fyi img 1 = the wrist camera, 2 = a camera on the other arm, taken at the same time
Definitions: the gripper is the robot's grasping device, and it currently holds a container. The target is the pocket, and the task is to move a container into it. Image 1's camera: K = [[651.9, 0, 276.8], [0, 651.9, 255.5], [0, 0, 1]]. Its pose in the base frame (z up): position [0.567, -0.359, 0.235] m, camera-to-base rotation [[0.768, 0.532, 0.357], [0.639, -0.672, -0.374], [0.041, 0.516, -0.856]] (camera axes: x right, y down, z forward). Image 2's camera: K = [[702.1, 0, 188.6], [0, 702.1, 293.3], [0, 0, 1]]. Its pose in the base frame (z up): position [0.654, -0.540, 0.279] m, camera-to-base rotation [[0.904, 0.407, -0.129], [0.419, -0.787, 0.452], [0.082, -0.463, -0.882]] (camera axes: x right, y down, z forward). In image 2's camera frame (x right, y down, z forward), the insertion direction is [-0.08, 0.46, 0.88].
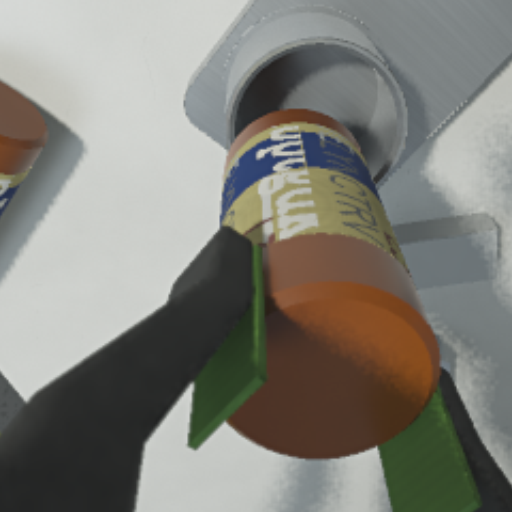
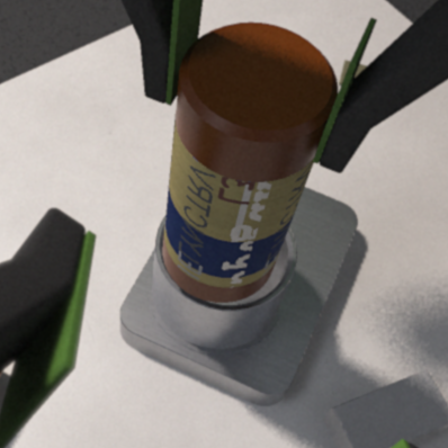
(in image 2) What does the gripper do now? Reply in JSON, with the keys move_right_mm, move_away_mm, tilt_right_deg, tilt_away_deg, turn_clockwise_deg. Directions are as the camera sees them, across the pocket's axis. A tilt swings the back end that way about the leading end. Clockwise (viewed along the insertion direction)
{"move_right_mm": 2.3, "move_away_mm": 11.1, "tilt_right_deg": 0, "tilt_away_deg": 0, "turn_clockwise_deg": 0}
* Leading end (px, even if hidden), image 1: (294, 174)
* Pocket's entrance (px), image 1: (316, 132)
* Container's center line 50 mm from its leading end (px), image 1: (308, 266)
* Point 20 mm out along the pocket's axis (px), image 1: (323, 158)
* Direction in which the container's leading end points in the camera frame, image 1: [-0.04, -0.52, 0.86]
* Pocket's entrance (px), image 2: (226, 246)
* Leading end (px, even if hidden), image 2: (218, 255)
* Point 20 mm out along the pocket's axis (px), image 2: (234, 217)
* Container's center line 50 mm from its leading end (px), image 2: (238, 169)
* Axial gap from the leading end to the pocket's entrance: 10.5 mm
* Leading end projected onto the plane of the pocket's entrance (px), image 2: (214, 269)
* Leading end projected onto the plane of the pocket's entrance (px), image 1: (291, 160)
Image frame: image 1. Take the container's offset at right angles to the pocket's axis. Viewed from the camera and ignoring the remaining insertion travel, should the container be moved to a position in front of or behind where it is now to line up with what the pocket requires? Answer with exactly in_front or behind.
in_front
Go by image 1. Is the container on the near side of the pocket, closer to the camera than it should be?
No
